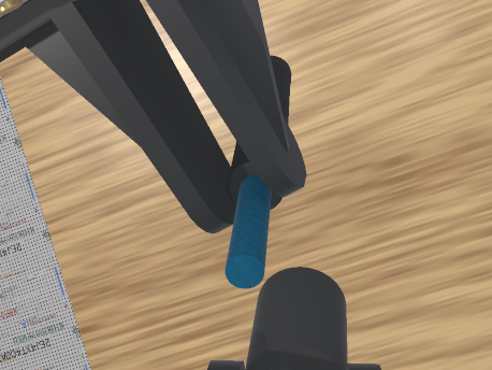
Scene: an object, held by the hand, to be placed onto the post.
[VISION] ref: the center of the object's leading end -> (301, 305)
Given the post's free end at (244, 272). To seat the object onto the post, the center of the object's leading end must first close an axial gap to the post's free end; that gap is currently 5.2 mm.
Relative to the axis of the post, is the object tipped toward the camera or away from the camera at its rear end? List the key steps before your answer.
If it were straight, the object would be seen about 42° from end-on
It's seen about 40° from end-on
Its rear end leans 42 - 40 = 2° toward the camera, so its leading end points away from the camera
Answer: toward
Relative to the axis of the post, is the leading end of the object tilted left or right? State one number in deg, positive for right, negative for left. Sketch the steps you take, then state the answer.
Leading end at (301, 305)
10 mm back along its center line: (298, 351)
If it were straight, that would be at (301, 352)
The difference has a component of 3.5 px left
At about 6.27 px/mm, that's 3.5 / 6.27 = 0.6 mm
Its rear end leans asin(0.6 / 10) = 3° that way, so its leading end points right
Answer: 3
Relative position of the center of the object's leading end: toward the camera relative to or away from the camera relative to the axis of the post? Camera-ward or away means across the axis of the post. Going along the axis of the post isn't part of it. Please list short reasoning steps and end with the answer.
Leading end at (301, 305), post at (244, 272)
Gap along the axis ≈ 5.2 mm
Pushed straight on, it lands at (301, 283)
Its miss has a component of 7.7 px away from the camera
Scale that way ≈ 4.66 px/mm
Offset = 7.7 / 4.66 = 1.7 mm
Answer: away
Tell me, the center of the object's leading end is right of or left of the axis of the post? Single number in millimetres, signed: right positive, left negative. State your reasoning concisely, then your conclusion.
Leading end at (301, 305), post at (244, 272)
Gap along the axis ≈ 5.2 mm
Pushed straight on, it lands at (301, 283)
Its miss has a component of 57.7 px right
Scale that way ≈ 5.44 px/mm
Offset = 57.7 / 5.44 = 10.6 mm
Answer: 10.6
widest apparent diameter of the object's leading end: 89 px
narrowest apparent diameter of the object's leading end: 76 px
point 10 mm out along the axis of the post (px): (239, 314)
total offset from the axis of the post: 10.7 mm
